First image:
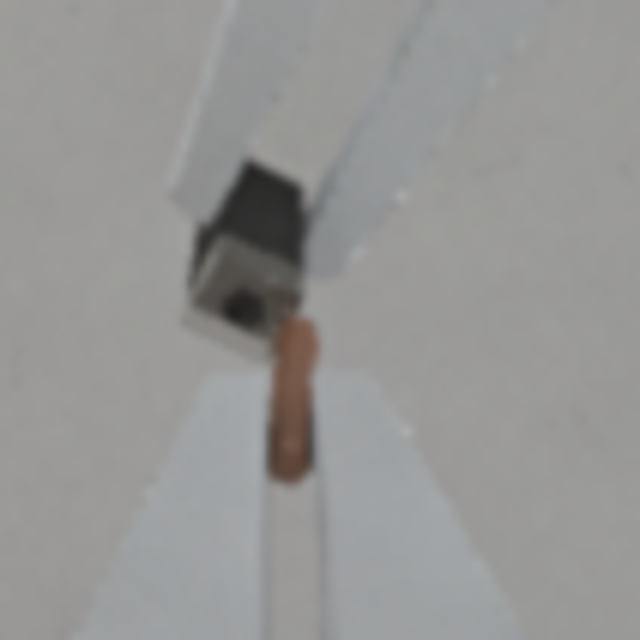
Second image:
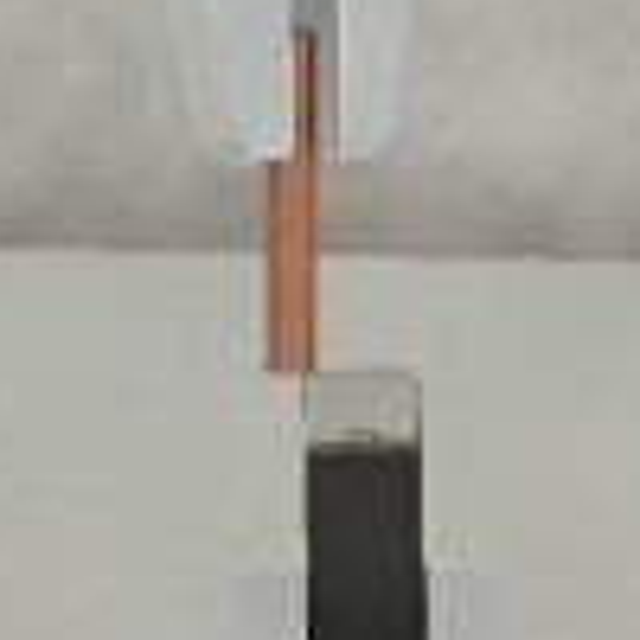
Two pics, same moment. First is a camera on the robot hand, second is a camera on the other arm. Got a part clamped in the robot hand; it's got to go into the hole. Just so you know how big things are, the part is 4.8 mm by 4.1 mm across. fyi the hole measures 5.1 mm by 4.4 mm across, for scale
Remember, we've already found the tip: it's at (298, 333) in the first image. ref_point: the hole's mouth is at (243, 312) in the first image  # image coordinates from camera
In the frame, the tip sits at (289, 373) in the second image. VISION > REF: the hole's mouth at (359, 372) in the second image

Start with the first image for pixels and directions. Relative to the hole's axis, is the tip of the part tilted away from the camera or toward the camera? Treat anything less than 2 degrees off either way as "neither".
neither
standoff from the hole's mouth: 0.2 mm
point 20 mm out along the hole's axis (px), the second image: (353, 153)
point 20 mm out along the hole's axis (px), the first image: (237, 394)
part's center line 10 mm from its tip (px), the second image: (290, 262)
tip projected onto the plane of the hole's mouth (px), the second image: (289, 375)

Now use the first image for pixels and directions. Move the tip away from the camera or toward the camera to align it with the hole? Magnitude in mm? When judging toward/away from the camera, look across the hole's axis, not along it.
2.1 mm toward

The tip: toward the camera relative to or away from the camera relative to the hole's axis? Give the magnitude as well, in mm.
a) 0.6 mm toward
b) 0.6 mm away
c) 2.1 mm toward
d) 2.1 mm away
d

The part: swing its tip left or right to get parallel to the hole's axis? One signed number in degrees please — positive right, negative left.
-2
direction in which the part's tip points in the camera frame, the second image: [-0.01, 1.00, 0.04]

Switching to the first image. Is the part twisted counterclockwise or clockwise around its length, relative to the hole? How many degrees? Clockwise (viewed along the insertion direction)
Hard to tell from this view: somewhere between 15 degrees clockwise and 20 degrees counterclockwise. I'd look again from closer, or from another side.
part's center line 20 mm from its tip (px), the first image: (292, 413)
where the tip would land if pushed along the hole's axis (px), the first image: (298, 332)
